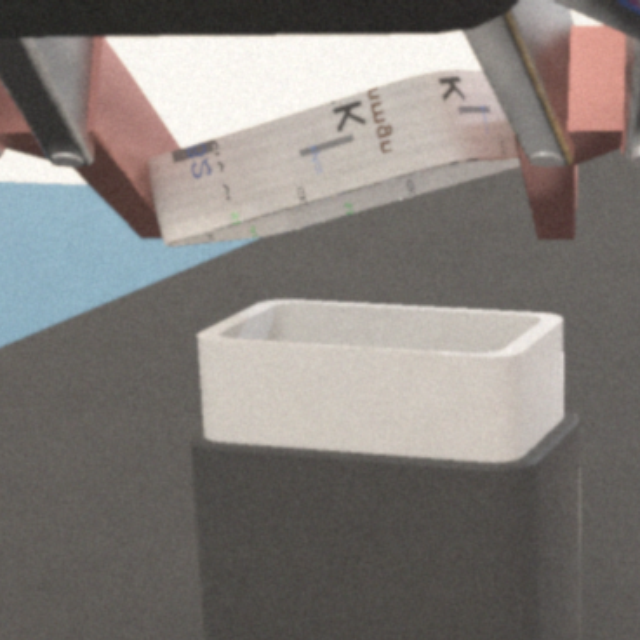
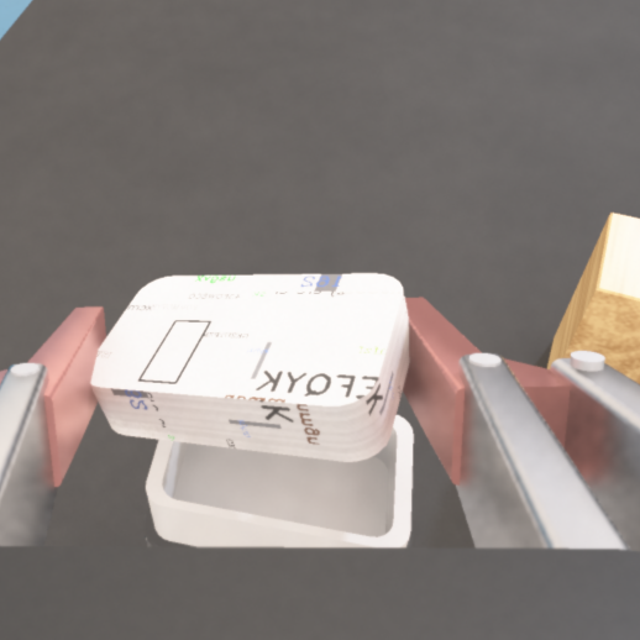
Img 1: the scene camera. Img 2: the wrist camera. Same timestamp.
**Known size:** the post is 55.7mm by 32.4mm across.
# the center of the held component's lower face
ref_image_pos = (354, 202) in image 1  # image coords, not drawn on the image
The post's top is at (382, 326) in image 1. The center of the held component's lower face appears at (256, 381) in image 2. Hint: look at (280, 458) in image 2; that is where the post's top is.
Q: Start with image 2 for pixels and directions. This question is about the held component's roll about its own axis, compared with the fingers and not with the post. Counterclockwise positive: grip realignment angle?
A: +21°
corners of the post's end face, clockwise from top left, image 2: (176, 381), (413, 416), (409, 553), (140, 501)
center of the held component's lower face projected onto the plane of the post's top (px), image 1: (359, 317)
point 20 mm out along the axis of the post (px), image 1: (378, 206)
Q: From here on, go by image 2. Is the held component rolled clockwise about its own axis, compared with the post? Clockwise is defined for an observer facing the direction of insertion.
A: yes
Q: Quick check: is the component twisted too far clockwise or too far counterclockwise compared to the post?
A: clockwise
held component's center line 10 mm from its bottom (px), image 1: (340, 143)
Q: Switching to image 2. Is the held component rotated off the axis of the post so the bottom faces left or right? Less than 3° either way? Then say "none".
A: right
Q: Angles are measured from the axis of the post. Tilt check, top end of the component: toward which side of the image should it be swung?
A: Right
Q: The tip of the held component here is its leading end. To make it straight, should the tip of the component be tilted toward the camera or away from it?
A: The tip should be tilted 11° away from the camera.
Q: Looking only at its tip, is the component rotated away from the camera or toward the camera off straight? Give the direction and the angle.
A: Toward the camera, 11°
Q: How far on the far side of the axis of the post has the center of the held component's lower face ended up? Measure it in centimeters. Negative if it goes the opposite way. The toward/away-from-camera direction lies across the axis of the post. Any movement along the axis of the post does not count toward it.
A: 0.63
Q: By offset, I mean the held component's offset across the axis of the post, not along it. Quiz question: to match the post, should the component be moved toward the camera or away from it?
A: Toward it
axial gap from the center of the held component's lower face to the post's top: 1.96 cm
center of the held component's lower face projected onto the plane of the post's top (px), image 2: (256, 432)
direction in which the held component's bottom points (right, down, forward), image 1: [0.23, 0.97, 0.10]
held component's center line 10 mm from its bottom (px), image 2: (243, 345)
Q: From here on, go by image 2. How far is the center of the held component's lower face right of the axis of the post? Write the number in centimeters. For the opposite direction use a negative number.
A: -0.54
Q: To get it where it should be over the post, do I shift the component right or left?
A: right
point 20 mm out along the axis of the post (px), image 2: (282, 406)
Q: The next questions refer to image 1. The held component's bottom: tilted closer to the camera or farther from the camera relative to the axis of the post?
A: closer
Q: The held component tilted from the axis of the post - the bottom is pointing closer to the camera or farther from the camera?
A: closer
